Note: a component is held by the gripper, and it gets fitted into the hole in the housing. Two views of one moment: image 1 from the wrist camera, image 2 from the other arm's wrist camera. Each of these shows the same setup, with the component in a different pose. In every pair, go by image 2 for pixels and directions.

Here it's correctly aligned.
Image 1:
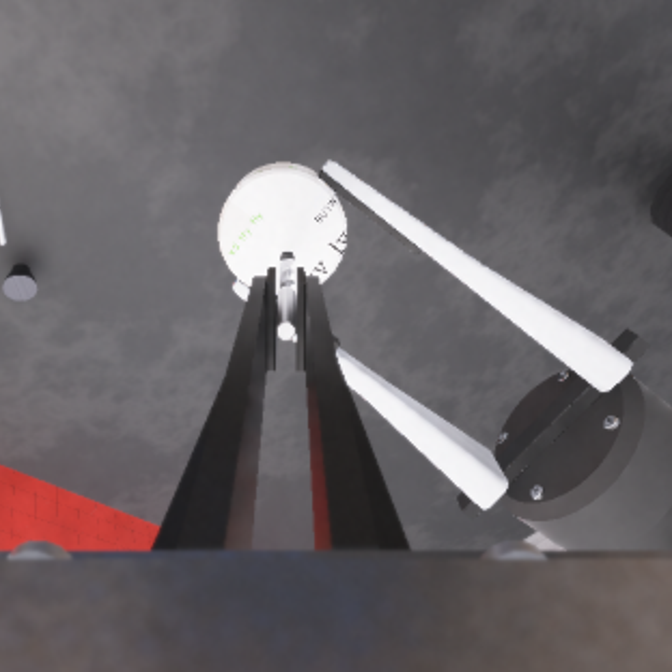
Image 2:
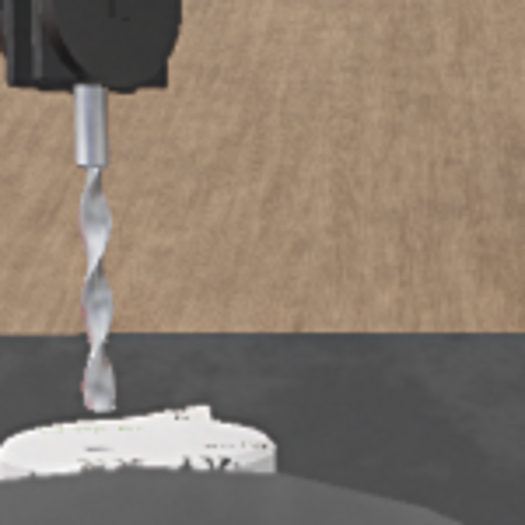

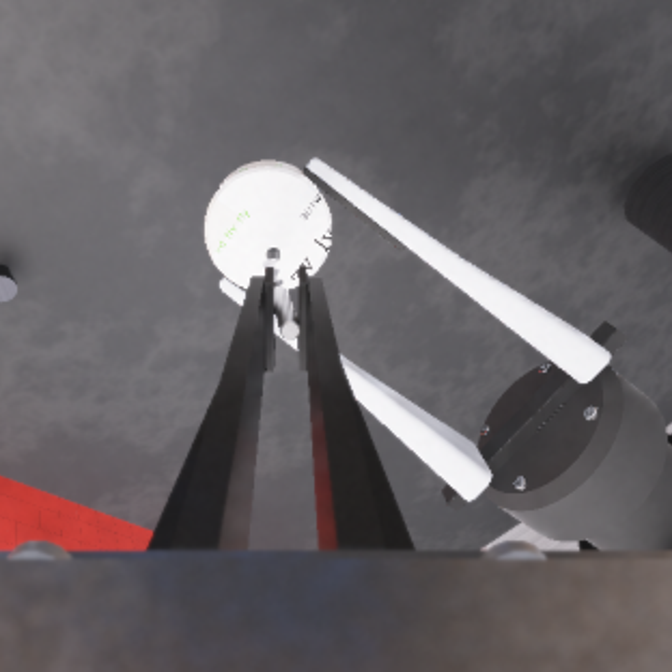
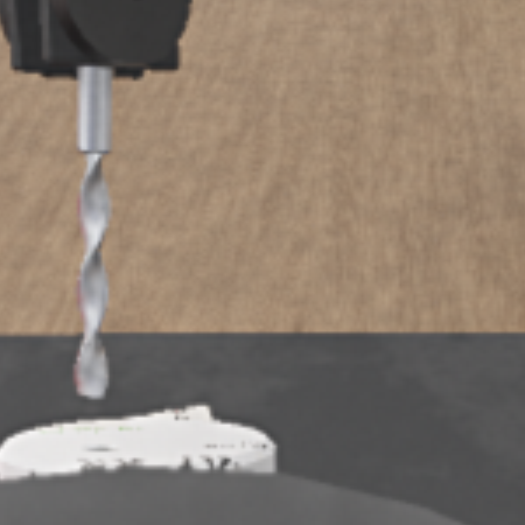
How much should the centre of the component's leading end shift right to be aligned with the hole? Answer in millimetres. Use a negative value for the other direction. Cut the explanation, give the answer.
+1.1

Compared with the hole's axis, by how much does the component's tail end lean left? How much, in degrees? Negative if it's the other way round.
-2.4

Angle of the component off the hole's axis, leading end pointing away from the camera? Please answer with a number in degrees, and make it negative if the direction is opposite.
+3.4

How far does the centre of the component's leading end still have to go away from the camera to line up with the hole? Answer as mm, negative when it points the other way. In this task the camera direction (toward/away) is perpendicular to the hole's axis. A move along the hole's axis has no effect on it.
-0.8

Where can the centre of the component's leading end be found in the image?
(90, 394)

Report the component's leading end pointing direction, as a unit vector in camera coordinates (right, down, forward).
[-0.02, 0.98, 0.21]

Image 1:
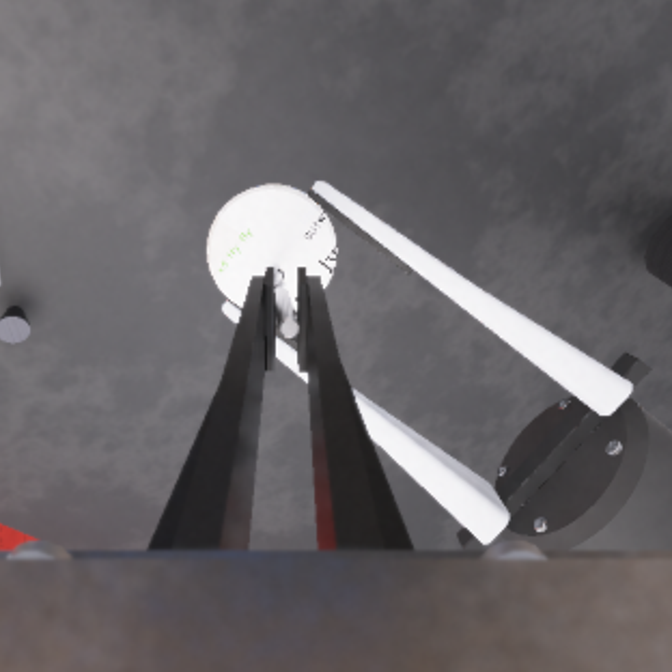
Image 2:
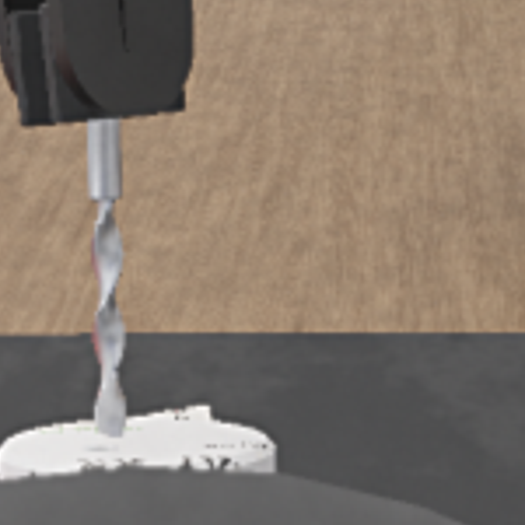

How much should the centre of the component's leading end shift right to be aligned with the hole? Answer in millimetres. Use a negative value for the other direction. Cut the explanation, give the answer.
-1.5

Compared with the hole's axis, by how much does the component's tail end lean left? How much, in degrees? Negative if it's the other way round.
-0.2

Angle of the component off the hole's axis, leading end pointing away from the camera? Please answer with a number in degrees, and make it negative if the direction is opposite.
+6.2

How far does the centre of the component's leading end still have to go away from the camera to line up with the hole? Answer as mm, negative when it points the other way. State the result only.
-2.6

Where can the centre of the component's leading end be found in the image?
(110, 434)

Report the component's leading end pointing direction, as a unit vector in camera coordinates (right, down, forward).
[0.01, 0.96, 0.26]

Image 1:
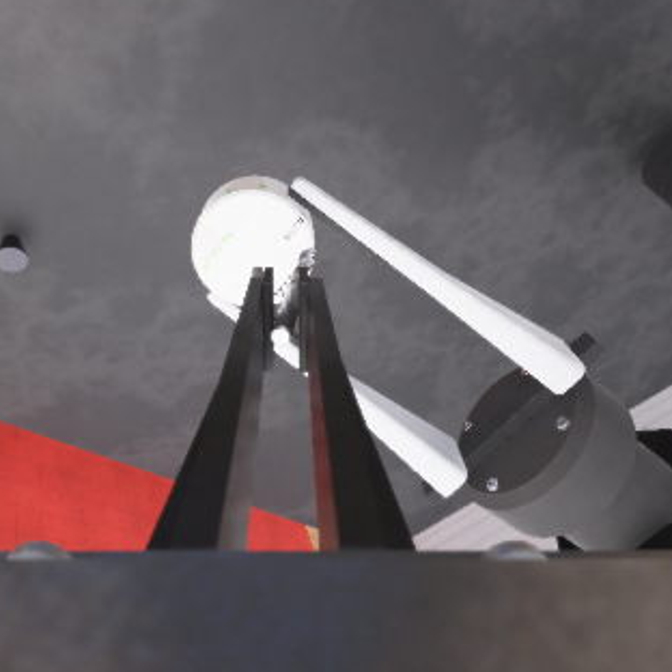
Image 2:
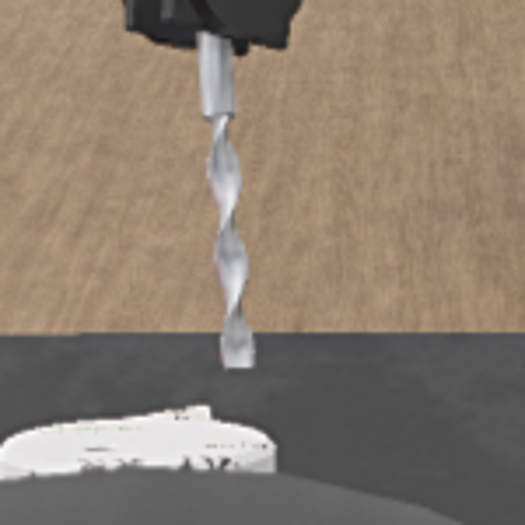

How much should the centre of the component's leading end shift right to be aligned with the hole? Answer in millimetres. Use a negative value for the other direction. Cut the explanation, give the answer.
-19.0

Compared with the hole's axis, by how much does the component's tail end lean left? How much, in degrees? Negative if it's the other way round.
+3.5

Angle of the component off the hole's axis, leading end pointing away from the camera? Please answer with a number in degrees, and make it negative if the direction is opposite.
-6.4

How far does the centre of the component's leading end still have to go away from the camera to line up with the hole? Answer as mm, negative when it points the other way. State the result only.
+5.1

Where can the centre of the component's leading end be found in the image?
(239, 367)

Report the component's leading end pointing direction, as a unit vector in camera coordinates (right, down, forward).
[0.08, 1.00, 0.04]

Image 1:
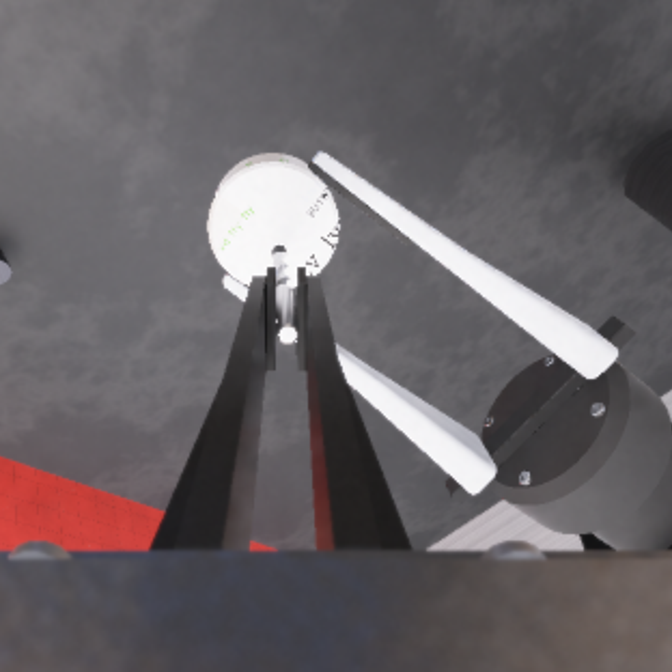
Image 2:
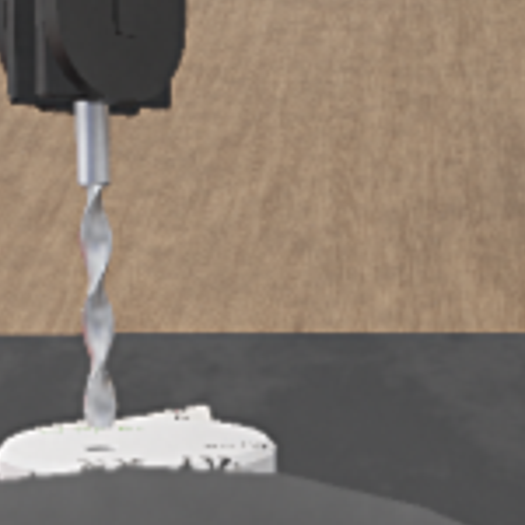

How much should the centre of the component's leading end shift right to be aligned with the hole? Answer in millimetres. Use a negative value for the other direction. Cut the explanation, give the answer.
-0.1

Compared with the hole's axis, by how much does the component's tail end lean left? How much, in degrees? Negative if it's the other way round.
0.0

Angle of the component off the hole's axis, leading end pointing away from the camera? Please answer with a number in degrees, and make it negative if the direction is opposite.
0.0

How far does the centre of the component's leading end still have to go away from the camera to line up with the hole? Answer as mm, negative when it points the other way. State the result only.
0.0

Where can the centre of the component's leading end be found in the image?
(100, 426)

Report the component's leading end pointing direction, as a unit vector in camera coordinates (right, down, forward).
[0.02, 0.99, 0.16]

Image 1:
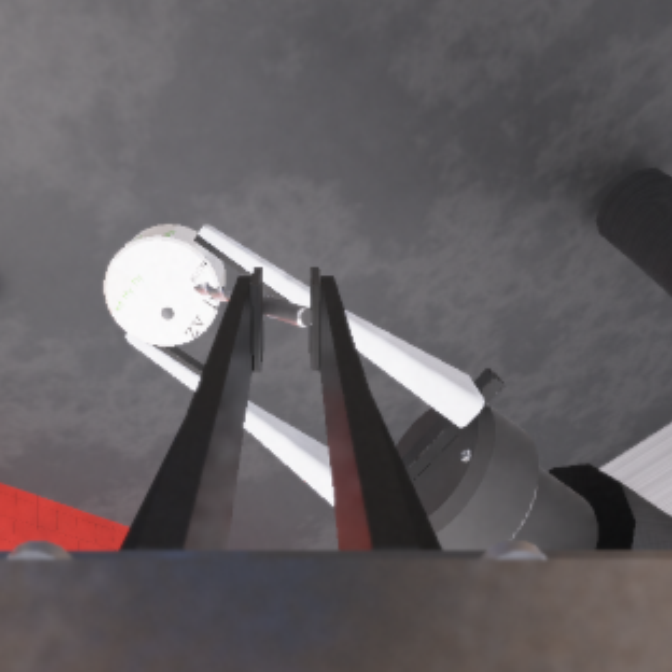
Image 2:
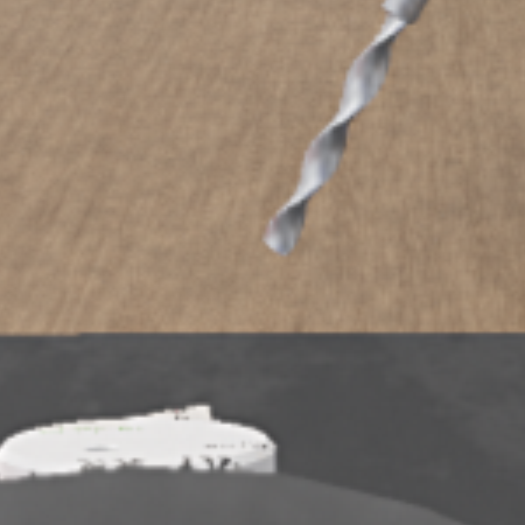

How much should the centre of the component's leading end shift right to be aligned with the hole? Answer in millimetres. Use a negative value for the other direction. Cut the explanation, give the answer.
-24.2

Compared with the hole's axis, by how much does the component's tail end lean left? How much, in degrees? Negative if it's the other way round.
-25.9

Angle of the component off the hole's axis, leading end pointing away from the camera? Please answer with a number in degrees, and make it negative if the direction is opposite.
+19.5

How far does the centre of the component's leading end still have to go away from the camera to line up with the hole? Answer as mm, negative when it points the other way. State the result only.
+1.0

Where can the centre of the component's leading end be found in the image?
(275, 247)

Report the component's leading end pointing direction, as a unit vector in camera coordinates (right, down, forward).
[-0.41, 0.80, 0.45]
